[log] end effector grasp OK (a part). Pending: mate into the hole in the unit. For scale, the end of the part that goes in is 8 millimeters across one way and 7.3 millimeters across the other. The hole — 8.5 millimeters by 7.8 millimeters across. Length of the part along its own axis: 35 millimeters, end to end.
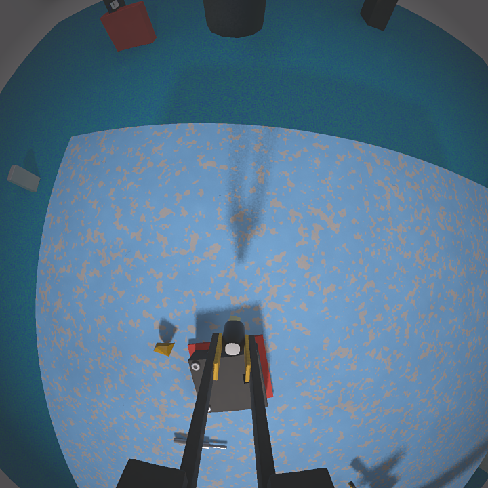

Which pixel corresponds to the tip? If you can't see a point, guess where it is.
(234, 320)
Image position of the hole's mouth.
(248, 378)
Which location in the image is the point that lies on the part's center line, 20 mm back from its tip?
(233, 335)
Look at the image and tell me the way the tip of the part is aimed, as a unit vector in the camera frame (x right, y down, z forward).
[0.00, -0.10, 1.00]
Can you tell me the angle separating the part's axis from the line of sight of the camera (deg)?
27
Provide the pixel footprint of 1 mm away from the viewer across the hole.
1.1
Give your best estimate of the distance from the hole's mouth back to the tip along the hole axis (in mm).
8
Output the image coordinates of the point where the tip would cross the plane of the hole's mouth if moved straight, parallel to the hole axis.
(235, 318)
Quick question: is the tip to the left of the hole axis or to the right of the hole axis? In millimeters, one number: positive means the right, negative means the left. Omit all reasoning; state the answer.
-14
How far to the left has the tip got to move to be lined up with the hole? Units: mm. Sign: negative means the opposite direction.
-14
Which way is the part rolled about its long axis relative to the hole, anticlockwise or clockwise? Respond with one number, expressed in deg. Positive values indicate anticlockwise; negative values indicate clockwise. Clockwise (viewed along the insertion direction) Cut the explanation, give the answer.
-13
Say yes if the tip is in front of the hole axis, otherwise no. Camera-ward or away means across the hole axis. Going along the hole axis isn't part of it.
yes
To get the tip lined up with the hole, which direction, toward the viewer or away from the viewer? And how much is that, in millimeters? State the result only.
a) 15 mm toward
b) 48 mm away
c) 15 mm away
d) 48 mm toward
b
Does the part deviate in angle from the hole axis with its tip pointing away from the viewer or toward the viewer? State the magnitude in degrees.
15° toward
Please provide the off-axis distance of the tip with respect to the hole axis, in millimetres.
50
